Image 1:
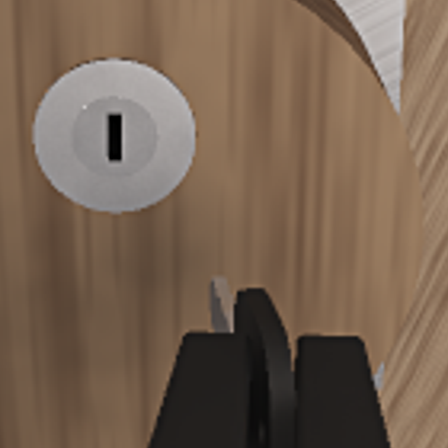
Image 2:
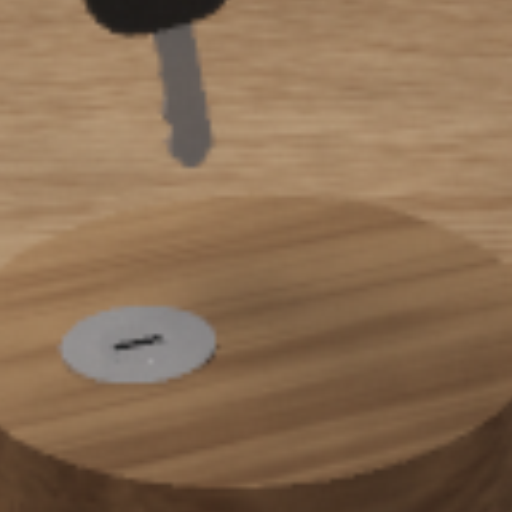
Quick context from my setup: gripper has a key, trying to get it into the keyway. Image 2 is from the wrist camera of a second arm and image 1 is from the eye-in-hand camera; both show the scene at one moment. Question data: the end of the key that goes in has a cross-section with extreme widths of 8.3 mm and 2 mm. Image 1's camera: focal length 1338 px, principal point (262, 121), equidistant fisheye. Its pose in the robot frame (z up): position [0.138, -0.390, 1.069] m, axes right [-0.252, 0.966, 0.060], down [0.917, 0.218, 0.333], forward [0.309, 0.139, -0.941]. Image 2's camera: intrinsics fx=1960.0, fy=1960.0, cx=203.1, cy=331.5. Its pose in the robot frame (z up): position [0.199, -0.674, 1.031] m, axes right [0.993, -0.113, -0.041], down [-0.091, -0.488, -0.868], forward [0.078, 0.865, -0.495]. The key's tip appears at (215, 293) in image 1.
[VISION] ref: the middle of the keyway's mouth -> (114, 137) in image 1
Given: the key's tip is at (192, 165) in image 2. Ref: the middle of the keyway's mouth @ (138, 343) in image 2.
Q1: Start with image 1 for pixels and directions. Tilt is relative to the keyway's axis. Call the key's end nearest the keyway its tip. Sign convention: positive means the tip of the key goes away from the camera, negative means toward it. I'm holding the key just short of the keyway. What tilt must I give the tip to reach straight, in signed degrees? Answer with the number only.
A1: -5
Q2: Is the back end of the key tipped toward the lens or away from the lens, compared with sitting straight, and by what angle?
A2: Toward the lens, 5°
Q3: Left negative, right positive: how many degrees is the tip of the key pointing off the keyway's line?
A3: -7°
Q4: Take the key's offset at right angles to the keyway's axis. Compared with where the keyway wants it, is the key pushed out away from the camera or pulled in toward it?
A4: Pushed out
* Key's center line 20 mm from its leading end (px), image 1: (237, 346)
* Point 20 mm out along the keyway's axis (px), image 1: (108, 183)
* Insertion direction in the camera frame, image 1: [-0.06, -0.33, 0.94]
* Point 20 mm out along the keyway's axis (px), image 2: (131, 239)
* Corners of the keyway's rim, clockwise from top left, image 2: (112, 345), (159, 335), (164, 341), (116, 351)
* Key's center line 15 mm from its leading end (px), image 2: (178, 83)
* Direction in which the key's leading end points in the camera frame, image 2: [0.17, 0.90, 0.41]
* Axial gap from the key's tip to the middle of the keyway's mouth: 23.5 mm
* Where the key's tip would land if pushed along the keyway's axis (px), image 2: (198, 283)
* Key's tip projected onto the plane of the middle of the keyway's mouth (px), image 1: (211, 230)
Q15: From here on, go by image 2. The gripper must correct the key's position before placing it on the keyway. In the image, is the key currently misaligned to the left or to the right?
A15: To the right
